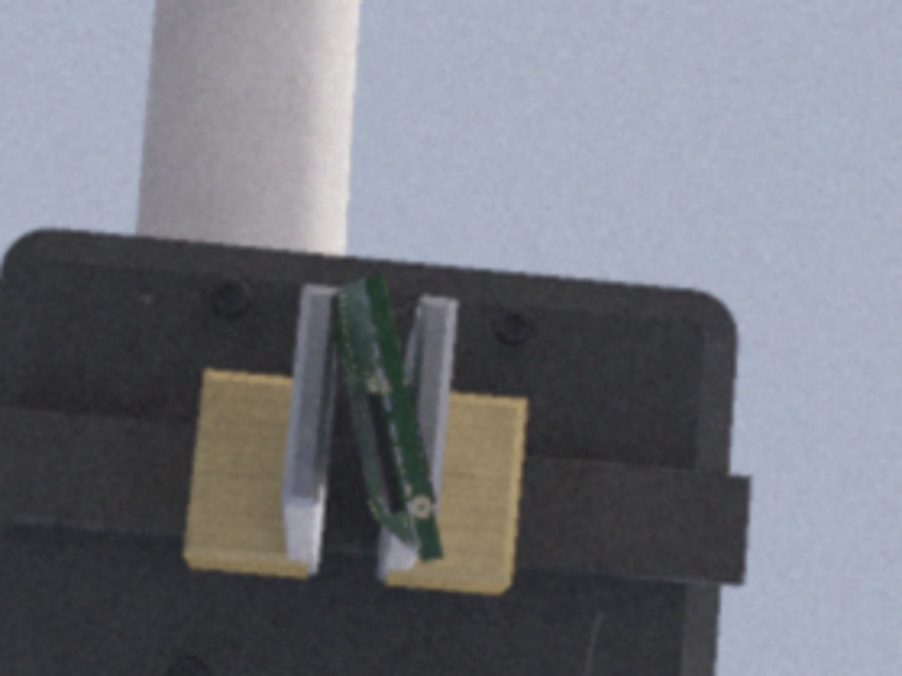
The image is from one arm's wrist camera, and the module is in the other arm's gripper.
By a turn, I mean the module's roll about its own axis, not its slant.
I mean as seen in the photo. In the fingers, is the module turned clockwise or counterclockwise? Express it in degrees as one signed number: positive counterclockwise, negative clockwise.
18

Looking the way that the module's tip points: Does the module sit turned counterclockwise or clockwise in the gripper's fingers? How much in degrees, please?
clockwise, 18°

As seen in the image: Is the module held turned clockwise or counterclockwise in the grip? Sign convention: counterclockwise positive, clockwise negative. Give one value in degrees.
18
